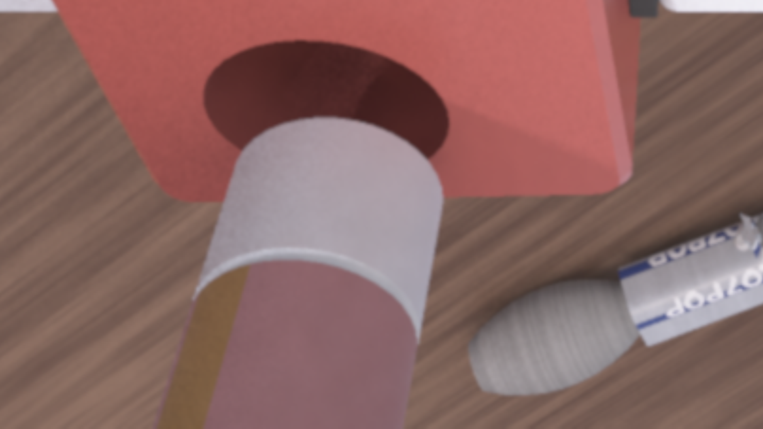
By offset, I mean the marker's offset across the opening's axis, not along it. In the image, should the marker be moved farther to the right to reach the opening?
No
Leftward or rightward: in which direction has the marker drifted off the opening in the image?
Rightward
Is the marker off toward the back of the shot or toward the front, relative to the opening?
Toward the back
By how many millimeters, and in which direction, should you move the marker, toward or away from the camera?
1 mm toward the camera
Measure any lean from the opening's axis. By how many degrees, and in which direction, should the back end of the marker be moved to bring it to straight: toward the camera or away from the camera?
10.6°, away from the camera
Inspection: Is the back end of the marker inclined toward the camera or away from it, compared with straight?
The back end is inclined 10.6° toward the camera.
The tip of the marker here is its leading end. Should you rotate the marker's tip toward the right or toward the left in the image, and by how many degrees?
Toward the left, 2.1°
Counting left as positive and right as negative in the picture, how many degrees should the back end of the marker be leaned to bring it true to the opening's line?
-2.1°
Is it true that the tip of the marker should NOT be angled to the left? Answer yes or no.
no
